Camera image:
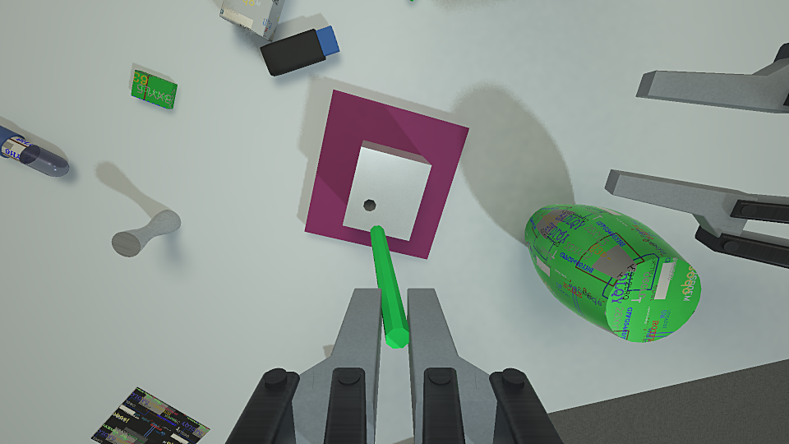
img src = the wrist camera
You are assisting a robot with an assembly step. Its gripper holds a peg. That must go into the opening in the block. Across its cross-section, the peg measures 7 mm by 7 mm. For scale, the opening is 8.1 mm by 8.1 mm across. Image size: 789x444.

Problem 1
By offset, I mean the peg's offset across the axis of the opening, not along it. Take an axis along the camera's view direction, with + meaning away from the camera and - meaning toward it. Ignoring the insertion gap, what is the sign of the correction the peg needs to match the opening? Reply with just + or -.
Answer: +

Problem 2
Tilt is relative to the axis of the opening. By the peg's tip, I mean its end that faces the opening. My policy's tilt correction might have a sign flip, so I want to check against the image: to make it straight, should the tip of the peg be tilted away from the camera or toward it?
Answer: The tip should be tilted away from the camera.

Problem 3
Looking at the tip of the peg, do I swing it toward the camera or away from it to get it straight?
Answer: Away

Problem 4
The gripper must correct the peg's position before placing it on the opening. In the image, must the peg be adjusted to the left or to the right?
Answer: To the left

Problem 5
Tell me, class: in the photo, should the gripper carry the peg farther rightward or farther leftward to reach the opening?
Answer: It should carry it farther leftward.

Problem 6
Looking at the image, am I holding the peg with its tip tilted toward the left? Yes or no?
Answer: Yes

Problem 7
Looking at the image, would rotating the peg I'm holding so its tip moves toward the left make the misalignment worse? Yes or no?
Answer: Yes

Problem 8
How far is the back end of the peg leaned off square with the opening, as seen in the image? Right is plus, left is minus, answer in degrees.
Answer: 4°
